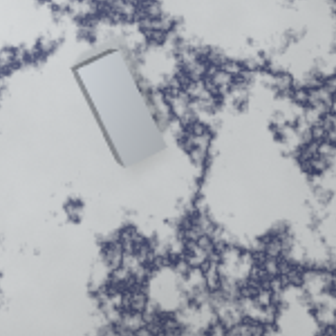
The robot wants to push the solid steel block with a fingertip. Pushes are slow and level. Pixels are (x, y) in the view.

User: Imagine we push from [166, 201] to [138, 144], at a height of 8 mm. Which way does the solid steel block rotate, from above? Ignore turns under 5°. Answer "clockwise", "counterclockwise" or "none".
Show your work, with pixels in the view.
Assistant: In the view, it goes mostly up.
The center of mass is at [117, 106].
The push's line passes through the center of mass.
Pushing up, through the center of mass, slides it with almost no turn.
Answer: none
